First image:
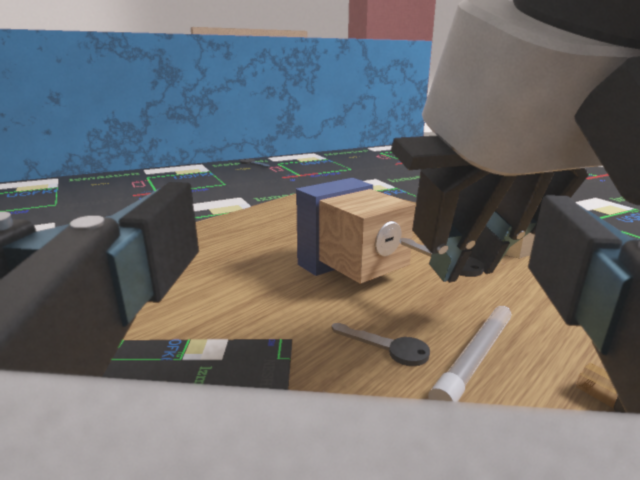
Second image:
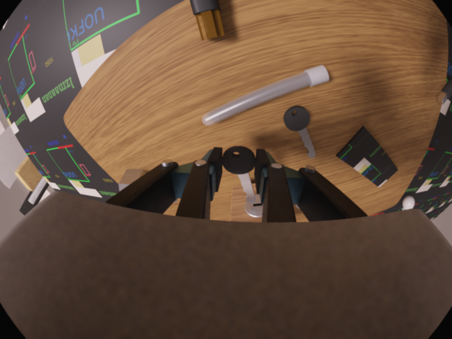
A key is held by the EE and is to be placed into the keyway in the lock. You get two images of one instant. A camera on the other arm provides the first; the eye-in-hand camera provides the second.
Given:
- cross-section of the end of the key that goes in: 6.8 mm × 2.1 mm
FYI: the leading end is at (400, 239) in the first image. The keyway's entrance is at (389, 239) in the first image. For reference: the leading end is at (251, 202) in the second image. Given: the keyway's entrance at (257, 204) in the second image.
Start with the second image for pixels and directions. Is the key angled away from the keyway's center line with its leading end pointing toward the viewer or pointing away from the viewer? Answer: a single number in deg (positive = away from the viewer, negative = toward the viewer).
-2
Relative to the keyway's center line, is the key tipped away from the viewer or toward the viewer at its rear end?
Away
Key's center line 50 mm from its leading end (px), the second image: (234, 148)
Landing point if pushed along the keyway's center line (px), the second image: (252, 205)
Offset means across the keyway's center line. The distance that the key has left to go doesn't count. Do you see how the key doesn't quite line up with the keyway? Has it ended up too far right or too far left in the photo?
It's ended up too far left.
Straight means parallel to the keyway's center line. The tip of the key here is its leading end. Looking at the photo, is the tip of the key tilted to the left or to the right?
To the right.
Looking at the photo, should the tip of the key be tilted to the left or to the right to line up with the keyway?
To the left.
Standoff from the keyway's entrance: 5 mm
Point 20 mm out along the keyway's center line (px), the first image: (416, 251)
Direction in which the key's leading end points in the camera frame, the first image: [-0.66, -0.32, 0.68]
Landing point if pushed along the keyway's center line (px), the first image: (394, 236)
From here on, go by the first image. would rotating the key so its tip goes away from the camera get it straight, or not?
yes
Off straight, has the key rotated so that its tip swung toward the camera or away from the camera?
Toward the camera
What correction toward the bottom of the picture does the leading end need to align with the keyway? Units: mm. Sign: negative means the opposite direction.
2
